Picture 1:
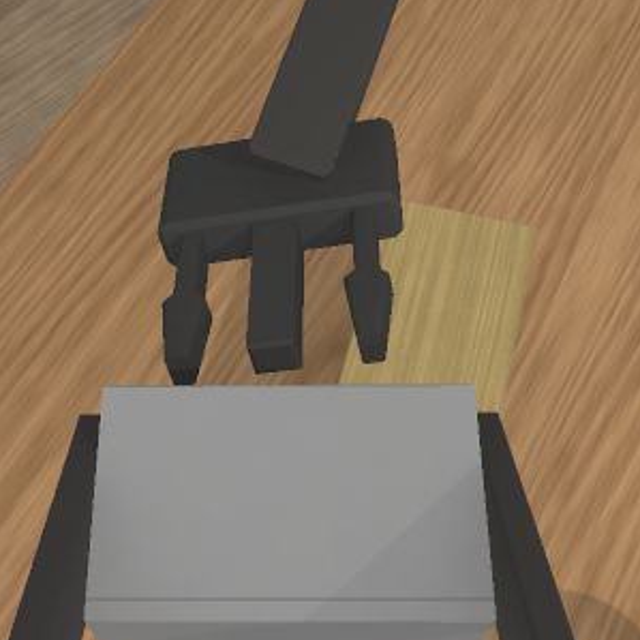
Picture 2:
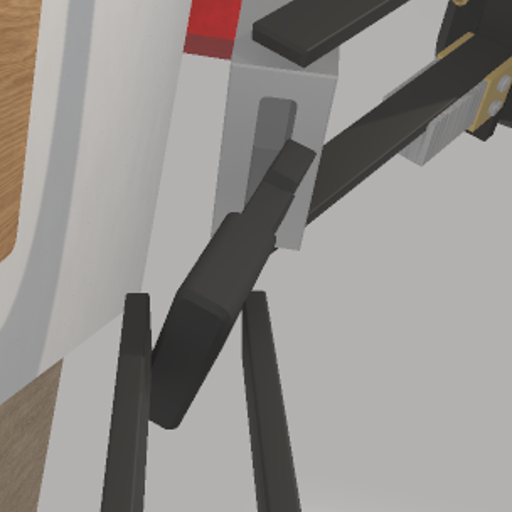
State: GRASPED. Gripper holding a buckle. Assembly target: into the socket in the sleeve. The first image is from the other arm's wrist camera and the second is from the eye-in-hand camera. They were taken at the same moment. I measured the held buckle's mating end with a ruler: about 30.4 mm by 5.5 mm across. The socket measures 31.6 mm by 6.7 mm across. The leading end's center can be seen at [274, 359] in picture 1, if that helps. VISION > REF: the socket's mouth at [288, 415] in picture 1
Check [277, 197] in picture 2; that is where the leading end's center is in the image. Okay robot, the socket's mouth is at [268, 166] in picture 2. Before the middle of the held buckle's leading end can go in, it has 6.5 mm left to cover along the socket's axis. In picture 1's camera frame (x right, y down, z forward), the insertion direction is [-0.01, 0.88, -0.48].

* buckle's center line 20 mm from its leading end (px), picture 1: [278, 254]
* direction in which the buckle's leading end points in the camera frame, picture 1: [-0.04, 0.70, -0.72]
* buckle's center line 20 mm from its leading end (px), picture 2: [235, 268]
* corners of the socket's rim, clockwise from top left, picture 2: [260, 95], [298, 100], [274, 228], [241, 223]
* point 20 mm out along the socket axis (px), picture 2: [259, 242]
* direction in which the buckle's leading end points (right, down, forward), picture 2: [0.45, -0.59, 0.67]
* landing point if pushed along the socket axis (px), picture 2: [279, 174]
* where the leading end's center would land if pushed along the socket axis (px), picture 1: [274, 407]
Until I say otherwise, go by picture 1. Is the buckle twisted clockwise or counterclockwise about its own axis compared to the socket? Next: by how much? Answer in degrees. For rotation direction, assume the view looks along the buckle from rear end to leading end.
11° clockwise
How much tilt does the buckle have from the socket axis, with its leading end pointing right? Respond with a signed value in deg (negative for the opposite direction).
-1
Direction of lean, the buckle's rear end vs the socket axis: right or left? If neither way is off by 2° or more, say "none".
none
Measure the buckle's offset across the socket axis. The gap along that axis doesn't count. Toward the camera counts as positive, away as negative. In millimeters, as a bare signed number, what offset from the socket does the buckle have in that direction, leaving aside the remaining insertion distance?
2.4
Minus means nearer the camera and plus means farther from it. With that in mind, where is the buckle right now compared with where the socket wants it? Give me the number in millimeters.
-2.4 mm
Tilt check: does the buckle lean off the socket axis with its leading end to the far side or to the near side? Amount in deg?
17° to the near side
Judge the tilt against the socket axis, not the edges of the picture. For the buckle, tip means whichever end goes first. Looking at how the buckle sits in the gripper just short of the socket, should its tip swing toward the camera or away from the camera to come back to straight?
Its tip should swing 17° away from the camera.
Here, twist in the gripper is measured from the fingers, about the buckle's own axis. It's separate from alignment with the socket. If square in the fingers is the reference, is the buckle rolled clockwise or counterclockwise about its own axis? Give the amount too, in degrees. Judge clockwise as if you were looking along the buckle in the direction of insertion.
17° clockwise
